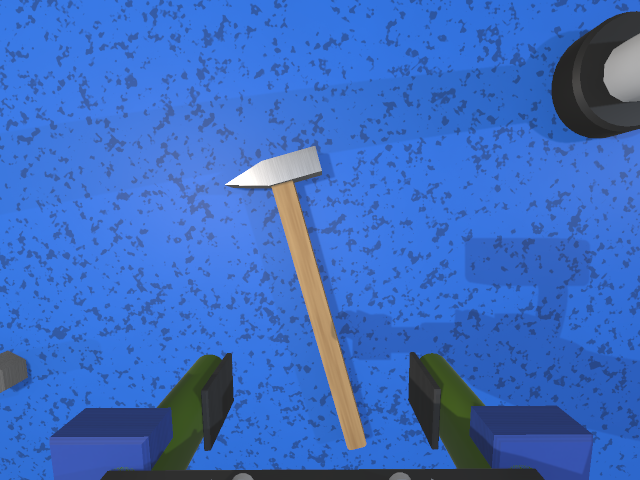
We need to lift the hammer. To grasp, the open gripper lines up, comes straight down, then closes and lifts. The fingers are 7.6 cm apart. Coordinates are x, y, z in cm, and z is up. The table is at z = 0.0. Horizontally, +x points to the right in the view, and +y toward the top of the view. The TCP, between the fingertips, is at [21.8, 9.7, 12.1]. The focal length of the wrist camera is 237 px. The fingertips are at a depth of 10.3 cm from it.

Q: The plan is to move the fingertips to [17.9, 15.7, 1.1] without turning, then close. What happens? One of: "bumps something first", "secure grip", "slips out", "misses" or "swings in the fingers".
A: secure grip

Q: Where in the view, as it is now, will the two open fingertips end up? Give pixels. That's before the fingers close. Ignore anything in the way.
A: [231, 226] and [319, 226]
